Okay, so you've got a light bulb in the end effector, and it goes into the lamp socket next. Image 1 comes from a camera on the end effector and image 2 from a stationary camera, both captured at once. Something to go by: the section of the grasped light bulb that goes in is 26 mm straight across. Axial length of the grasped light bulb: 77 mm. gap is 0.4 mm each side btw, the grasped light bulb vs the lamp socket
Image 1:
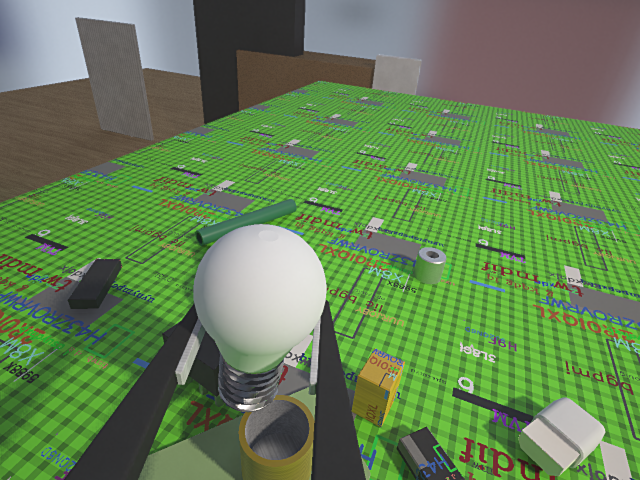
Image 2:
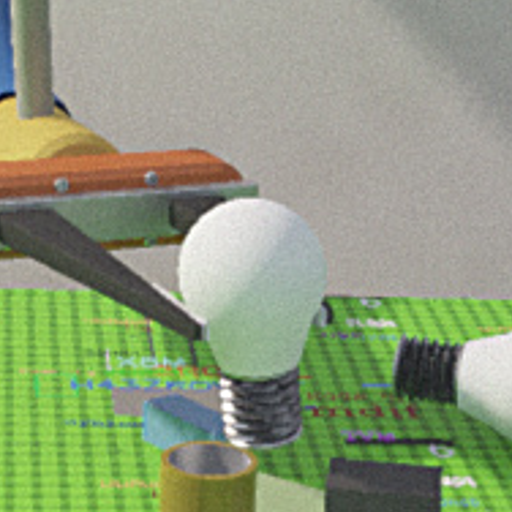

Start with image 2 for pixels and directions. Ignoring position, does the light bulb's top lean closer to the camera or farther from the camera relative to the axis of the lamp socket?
Closer
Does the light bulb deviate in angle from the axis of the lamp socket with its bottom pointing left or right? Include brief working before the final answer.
Bottom at [263, 434]
50 mm back along its center line: [254, 288]
If it were straight, that would be at [271, 286]
The difference has a component of 17.2 px left
At about 3.22 px/mm, that's 17.2 / 3.22 = 5.3 mm
Its top leans asin(5.3 / 50) = 6° that way, so its bottom points right
=> Right
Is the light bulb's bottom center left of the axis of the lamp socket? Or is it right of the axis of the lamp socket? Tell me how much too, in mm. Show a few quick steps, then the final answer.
Bottom at [263, 434], lamp socket at [209, 459]
Gap along the axis ≈ 11.0 mm
Pushed straight in, it lands at [262, 466]
Its miss has a component of 53.4 px right
Scale that way ≈ 3.07 px/mm
Offset = 53.4 / 3.07 = 17.4 mm
=> Right, 17.4 mm
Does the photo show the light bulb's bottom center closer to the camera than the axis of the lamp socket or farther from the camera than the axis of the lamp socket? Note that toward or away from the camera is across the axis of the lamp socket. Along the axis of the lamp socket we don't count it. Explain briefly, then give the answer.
Image 2: bottom at [263, 434], lamp socket at [209, 459]
Image 1: bottom at [248, 386], lamp socket at [277, 427]
Let g be the gap along the axis, d the offset away from image 2's camera, and s the offset to the right in image 2
s ≈ 17.4 mm
In image 2 it looks 8.8 mm out along the axis: 0.92 g + 0.39 d - 0.01 s = 8.8
In image 1 it looks 16.4 mm out along the axis: 0.53 g - 0.7 d + 0.48 s = 16.4
Solving: g = 11.1 mm, d = -3.1 mm
=> Closer
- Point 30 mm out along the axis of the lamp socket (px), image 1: [277, 381]
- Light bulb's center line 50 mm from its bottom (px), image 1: [260, 299]
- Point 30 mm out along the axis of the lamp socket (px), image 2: [212, 372]
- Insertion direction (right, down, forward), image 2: [-0.08, 0.88, 0.46]
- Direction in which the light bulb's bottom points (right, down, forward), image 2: [0.02, 0.86, 0.51]
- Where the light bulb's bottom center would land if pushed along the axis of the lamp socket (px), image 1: [249, 402]
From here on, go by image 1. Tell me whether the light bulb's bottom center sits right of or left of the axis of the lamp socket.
Left
